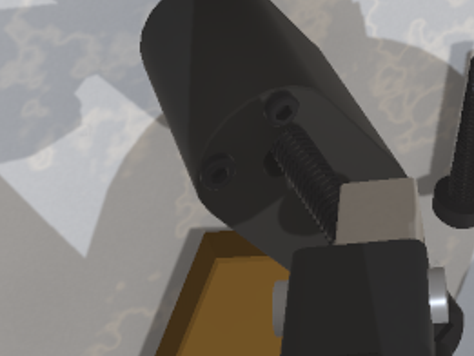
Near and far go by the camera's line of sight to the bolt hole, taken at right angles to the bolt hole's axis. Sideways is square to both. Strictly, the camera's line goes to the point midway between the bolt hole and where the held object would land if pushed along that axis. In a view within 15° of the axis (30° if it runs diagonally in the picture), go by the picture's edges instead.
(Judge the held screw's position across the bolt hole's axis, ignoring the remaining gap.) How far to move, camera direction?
2.4 mm away from the camera.
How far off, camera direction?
2.4 mm too close to the camera.
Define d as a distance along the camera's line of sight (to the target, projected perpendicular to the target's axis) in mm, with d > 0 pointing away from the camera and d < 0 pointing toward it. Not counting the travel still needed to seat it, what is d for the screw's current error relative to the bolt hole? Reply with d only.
-2.4
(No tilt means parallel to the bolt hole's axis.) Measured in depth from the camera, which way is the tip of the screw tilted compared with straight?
Toward the camera
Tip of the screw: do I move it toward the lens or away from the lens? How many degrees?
Away from the lens, 4°
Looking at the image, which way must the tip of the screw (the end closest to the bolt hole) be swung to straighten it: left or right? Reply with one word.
right
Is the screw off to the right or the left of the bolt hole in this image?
The right
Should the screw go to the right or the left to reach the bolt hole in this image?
The left
